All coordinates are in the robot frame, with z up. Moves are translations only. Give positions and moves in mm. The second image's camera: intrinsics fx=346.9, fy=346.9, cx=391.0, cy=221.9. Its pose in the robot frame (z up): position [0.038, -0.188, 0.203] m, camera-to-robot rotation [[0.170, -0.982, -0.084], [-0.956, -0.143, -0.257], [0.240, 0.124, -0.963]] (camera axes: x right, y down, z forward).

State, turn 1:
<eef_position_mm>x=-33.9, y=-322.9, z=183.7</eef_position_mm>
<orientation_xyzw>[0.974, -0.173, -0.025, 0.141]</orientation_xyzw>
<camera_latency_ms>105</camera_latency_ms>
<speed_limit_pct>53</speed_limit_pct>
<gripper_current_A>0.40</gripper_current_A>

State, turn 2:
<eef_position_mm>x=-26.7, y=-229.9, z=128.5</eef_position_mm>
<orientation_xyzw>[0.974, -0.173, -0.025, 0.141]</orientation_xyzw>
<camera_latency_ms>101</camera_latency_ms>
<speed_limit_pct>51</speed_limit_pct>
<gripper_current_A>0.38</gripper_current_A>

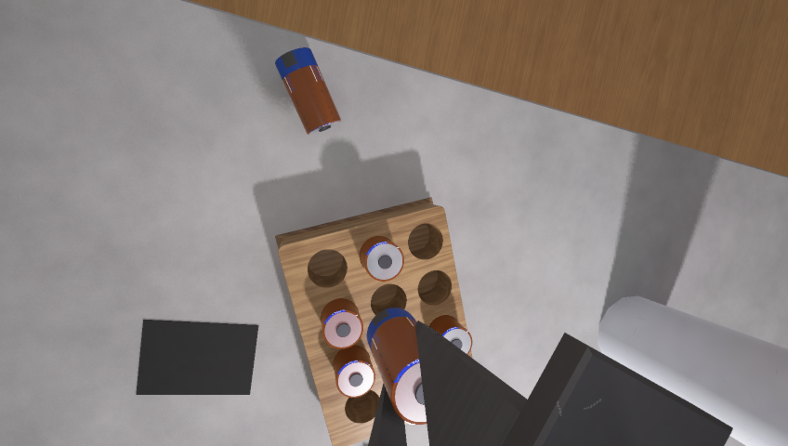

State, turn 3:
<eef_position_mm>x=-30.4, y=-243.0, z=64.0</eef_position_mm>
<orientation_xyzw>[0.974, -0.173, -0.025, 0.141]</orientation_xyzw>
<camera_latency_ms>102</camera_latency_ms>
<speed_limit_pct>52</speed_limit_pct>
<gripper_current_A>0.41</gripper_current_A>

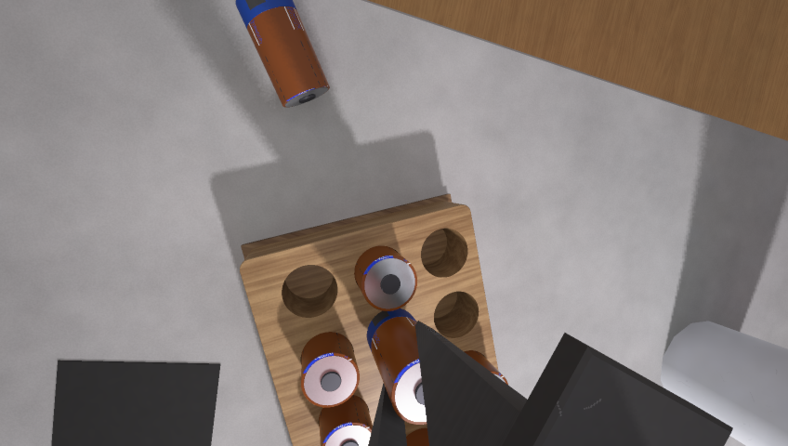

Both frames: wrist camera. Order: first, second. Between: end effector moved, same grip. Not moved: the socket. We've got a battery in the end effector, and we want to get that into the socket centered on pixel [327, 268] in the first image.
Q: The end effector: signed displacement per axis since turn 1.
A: x=3.5, y=79.9, z=-119.7

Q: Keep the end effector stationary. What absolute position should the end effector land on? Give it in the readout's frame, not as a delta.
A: x=-30.4, y=-243.0, z=64.0
